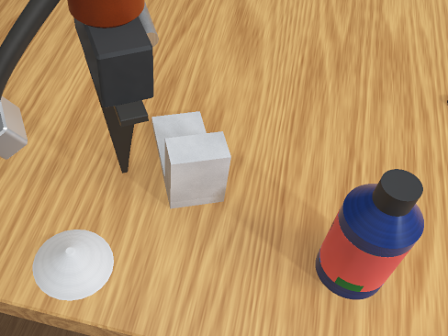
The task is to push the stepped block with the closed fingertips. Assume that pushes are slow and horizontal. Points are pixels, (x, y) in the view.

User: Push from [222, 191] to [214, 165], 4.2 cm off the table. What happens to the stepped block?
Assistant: It slides, and turns counterclockwise by about 10° (seen from above).
